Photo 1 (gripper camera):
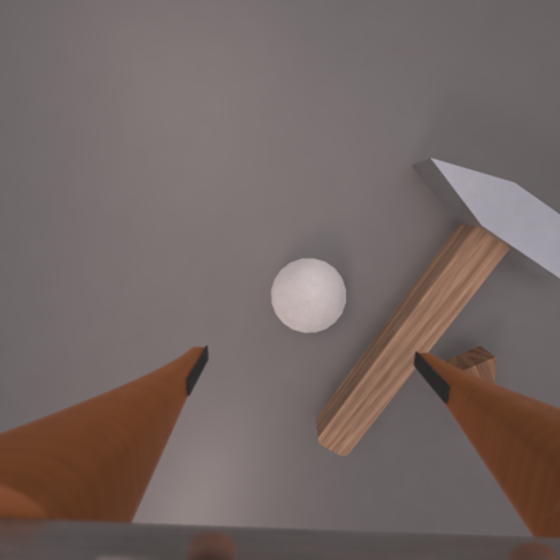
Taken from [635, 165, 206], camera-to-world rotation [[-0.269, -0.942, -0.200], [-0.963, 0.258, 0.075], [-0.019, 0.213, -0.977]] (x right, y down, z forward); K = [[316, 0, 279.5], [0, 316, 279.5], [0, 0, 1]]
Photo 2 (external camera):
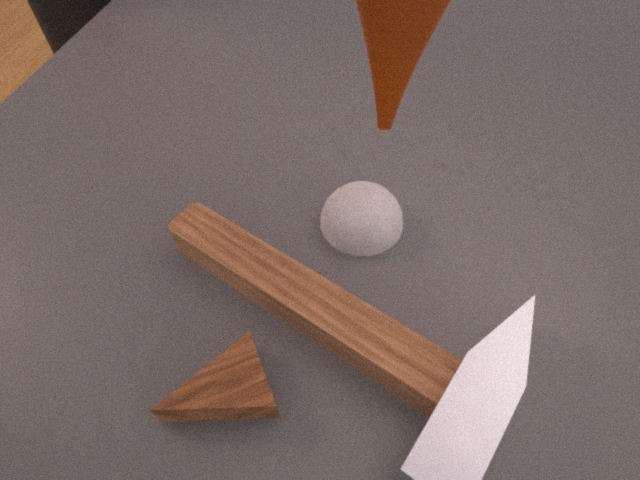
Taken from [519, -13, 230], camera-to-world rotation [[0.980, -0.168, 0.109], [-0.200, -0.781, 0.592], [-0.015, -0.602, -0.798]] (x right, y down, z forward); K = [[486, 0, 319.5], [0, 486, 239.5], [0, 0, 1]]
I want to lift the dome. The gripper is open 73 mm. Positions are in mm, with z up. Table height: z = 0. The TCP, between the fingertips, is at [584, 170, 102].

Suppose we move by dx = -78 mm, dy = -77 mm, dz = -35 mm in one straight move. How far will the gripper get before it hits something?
All the way

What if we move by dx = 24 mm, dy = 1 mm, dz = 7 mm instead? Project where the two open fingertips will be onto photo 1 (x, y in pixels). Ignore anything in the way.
[175, 295] and [405, 301]

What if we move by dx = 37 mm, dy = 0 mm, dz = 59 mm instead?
[35, 303] and [527, 316]

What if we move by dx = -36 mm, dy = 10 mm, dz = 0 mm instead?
[212, 442] and [404, 448]

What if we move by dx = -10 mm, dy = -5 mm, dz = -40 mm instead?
[244, 333] and [394, 337]

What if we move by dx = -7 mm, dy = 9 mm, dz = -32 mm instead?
[210, 341] and [368, 345]

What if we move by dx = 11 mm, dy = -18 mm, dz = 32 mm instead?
[231, 354] and [531, 362]

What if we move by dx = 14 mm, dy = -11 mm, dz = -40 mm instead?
[242, 282] and [398, 285]

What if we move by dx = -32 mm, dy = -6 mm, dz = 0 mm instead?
[250, 424] and [446, 430]
